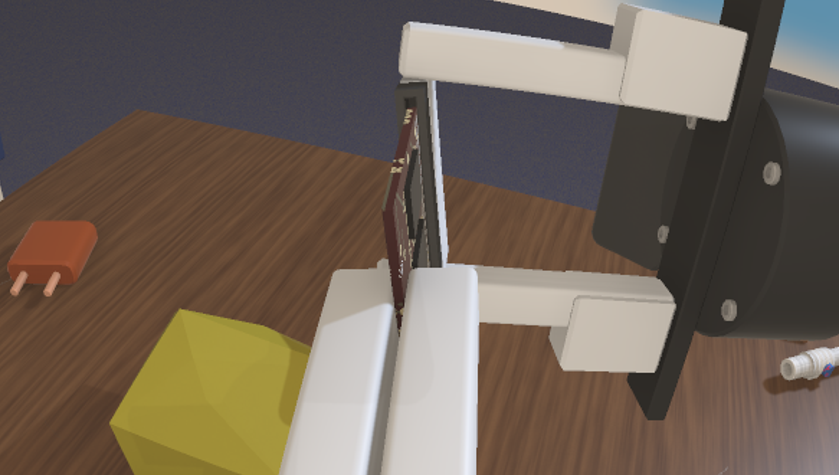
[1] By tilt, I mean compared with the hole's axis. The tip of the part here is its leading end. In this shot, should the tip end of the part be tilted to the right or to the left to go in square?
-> It should be tilted to the right.

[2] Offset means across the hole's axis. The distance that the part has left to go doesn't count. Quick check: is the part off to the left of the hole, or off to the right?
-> It's off to the right.

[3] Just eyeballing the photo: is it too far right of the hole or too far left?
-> It's too far right.

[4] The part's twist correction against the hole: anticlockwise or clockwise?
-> The twist correction is anticlockwise.

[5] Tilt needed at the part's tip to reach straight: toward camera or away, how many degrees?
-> Away, 9°

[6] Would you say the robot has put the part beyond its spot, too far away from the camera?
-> No
